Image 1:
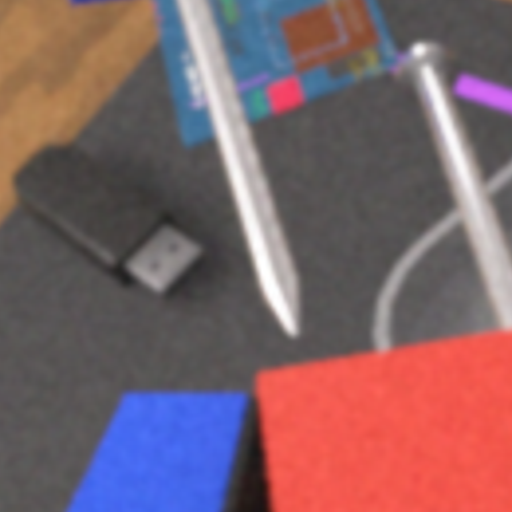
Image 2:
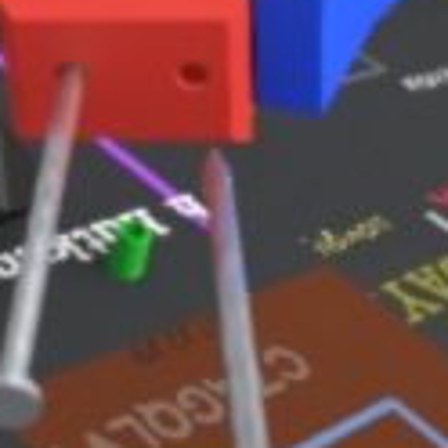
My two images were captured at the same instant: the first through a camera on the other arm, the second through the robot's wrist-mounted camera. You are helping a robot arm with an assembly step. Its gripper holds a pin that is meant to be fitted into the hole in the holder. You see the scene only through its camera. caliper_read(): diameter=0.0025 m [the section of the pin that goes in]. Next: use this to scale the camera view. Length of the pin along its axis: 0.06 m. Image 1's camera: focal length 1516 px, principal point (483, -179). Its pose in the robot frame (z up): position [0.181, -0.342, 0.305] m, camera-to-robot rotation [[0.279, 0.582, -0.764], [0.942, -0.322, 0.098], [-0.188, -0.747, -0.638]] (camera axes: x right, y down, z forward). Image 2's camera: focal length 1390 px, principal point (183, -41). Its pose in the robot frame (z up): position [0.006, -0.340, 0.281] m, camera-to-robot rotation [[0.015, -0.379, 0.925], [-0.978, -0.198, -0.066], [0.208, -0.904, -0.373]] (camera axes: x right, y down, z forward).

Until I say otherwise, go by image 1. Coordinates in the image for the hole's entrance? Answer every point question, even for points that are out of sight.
(356, 449)
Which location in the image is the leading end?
(295, 335)
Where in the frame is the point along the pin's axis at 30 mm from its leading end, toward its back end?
(206, 45)
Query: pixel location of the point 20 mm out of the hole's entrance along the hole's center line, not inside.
(314, 239)
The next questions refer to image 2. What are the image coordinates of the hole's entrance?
(193, 76)
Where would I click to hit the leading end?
(213, 149)
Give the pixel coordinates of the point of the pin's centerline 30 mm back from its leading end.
(240, 371)
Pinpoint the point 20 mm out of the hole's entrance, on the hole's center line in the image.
(180, 223)
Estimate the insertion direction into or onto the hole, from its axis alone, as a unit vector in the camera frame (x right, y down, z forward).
[0.06, -0.58, 0.81]
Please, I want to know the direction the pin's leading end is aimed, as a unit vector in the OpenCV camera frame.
[-0.05, -0.43, 0.90]
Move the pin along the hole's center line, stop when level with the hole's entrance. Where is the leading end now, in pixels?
(218, 76)
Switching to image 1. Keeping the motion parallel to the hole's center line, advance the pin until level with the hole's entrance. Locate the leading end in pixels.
(315, 456)
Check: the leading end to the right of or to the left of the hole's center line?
Left
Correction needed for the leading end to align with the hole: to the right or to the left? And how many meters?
Right, 0.0025 m
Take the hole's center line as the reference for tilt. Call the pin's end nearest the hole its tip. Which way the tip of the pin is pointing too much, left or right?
It points too much to the right.
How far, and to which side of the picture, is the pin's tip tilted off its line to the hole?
6° to the right
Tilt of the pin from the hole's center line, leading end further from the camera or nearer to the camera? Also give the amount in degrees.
Further, 11°
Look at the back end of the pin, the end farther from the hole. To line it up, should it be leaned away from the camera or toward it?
Away
